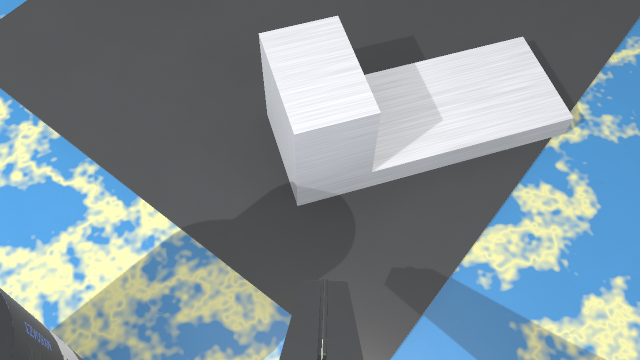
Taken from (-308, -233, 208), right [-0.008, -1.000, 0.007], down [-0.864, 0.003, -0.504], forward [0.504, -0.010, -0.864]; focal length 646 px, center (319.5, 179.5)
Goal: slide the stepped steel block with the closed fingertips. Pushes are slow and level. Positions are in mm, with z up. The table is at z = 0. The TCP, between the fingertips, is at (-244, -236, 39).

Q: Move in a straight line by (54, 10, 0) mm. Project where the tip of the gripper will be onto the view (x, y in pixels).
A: (291, 126)

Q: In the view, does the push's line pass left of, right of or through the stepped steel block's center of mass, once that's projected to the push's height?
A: Left of it

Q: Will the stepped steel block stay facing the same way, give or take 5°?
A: No

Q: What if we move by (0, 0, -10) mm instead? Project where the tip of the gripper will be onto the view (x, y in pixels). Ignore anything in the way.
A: (323, 300)

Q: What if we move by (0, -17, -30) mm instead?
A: (377, 322)

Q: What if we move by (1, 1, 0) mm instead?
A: (319, 284)

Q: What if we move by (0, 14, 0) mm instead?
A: (272, 288)

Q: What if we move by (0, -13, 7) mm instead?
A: (374, 278)
